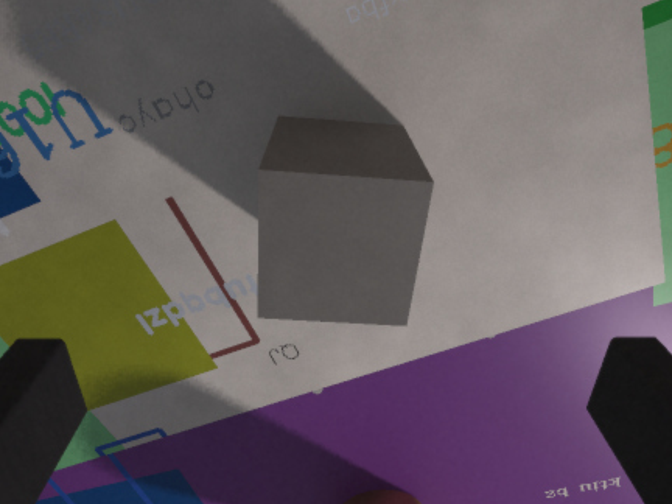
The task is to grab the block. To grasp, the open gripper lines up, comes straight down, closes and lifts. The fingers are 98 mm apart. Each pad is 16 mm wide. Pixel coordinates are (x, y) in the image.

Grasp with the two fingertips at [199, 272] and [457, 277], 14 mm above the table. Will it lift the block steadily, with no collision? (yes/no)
no
